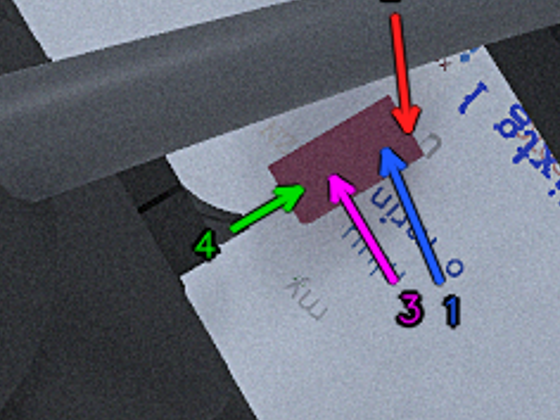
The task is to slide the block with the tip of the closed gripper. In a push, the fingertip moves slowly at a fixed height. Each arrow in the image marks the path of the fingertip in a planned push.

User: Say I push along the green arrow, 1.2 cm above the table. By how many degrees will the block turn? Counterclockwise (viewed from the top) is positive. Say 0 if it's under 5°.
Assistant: 0
